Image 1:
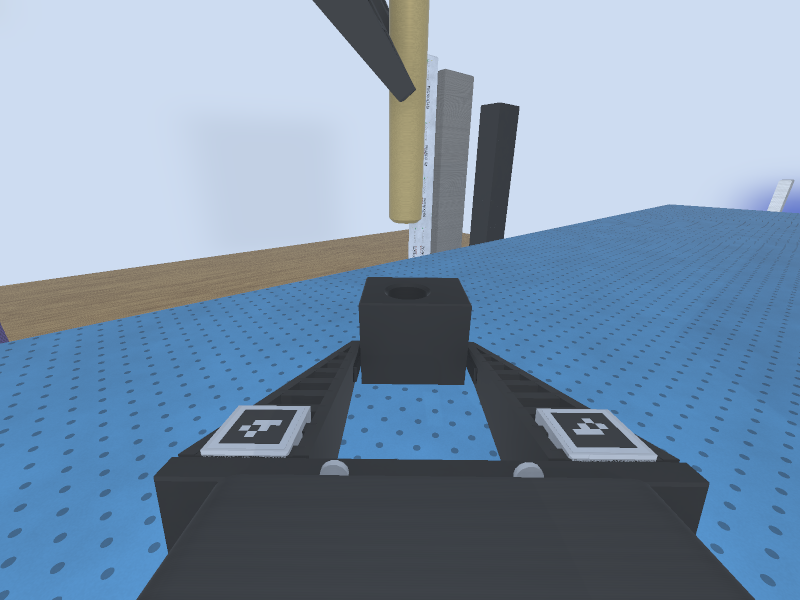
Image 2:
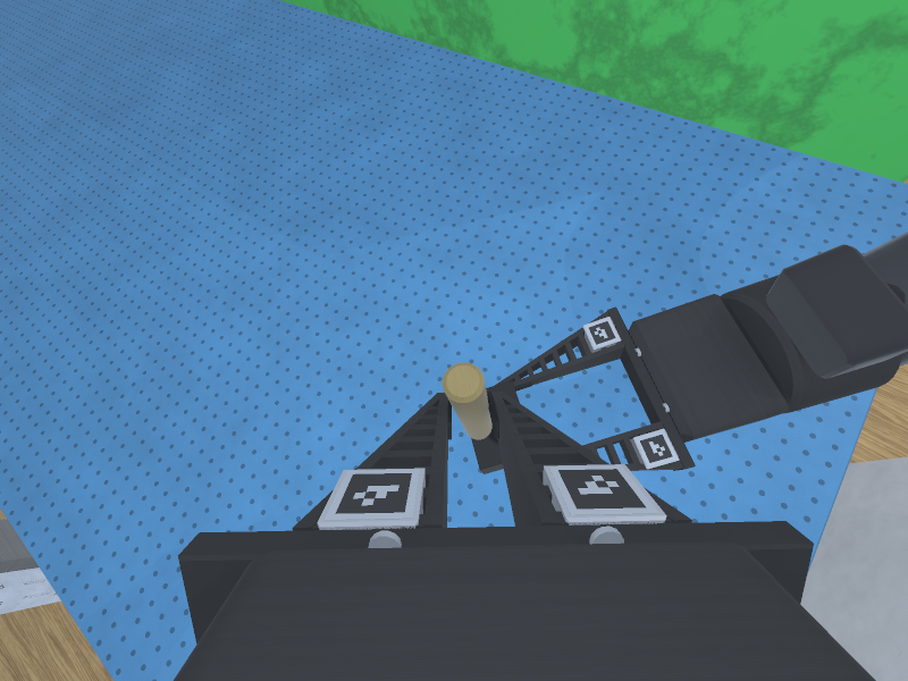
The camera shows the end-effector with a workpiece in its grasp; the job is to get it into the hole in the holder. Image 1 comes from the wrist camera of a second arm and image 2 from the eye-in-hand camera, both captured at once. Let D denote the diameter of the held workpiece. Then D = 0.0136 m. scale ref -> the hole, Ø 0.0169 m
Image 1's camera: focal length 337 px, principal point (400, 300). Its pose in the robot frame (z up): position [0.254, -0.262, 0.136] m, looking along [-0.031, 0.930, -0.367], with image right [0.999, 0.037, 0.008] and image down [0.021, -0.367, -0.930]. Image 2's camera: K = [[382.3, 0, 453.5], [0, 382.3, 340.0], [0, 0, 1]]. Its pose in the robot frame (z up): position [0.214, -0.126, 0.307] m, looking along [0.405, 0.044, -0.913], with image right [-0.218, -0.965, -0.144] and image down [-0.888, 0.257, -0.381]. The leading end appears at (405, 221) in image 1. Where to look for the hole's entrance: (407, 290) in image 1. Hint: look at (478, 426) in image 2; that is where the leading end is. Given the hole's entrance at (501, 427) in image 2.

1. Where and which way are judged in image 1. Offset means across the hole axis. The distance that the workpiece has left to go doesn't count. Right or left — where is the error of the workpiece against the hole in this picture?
Left
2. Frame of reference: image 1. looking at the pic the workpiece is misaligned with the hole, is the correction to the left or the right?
to the right
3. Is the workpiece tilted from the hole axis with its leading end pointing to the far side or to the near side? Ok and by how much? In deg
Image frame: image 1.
0°
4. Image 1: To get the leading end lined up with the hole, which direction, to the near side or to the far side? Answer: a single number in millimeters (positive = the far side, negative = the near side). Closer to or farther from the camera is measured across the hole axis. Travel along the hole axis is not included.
-11.8
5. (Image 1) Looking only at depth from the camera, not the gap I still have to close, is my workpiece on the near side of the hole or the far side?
It's on the far side.
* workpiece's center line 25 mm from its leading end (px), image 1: (406, 157)
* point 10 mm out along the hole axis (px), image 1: (407, 267)
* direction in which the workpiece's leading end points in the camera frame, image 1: [-0.01, 0.92, 0.39]
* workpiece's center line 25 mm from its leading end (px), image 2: (474, 415)
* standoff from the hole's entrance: 26.7 mm
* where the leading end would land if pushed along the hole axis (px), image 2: (481, 435)
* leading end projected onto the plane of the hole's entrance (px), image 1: (404, 281)
